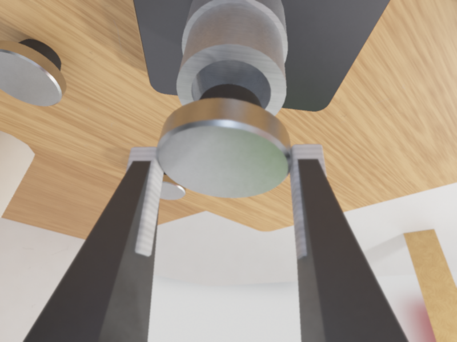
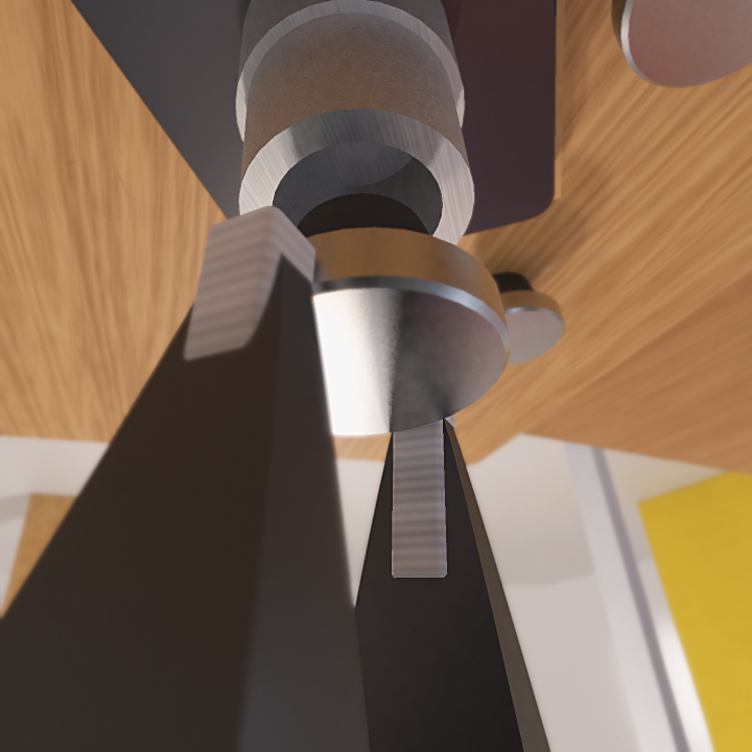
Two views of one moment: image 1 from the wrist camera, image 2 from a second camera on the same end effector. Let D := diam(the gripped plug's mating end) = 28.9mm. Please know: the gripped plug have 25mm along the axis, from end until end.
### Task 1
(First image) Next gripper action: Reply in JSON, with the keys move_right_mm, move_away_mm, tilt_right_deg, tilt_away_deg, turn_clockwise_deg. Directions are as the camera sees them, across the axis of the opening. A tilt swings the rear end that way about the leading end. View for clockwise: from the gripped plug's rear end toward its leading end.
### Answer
{"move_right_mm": 0.0, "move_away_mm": 0.0, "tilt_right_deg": 2, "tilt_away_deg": 0, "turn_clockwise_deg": 0}
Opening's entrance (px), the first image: [230, 95]
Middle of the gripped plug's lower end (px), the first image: [229, 109]
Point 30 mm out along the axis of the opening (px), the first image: [225, 162]
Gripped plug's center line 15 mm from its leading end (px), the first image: [225, 142]
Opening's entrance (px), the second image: [358, 215]
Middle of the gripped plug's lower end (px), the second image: [360, 247]
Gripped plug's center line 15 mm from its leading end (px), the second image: [365, 319]
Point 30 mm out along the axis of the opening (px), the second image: [368, 364]
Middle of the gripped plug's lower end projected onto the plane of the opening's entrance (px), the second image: [358, 216]
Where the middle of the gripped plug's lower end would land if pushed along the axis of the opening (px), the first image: [230, 95]
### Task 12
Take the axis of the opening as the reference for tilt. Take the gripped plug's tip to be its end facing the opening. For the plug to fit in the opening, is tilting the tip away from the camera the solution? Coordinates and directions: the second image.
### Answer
No
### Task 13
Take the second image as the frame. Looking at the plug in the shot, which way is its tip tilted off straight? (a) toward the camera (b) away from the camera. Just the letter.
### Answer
b
